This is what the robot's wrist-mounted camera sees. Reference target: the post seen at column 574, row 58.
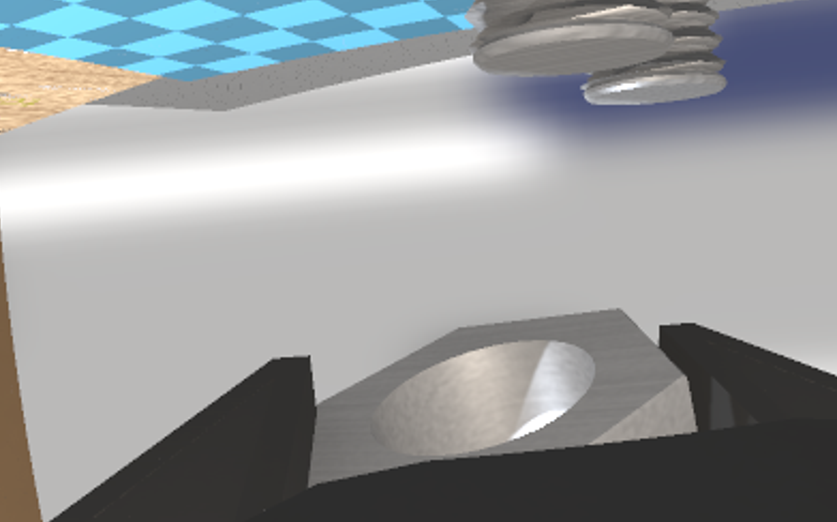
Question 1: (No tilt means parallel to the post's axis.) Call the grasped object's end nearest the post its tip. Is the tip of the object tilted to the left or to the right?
The tip is tilted to the left.
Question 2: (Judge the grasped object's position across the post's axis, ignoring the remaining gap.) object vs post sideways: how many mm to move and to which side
13.6 mm, right
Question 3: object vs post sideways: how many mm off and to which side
13.6 mm, left
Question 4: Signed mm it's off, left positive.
13.6 mm
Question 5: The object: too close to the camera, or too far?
Too close
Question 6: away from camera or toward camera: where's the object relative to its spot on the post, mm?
toward camera, 7.7 mm
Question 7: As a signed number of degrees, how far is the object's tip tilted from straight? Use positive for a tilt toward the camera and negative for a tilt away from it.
+14°
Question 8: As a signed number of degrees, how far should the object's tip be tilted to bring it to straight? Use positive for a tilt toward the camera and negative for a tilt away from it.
-14°
